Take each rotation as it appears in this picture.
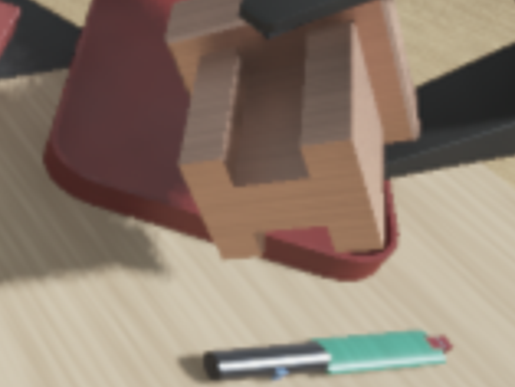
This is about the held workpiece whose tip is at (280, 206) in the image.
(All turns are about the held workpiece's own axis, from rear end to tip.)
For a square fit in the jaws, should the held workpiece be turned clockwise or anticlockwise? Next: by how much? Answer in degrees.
15 degrees clockwise
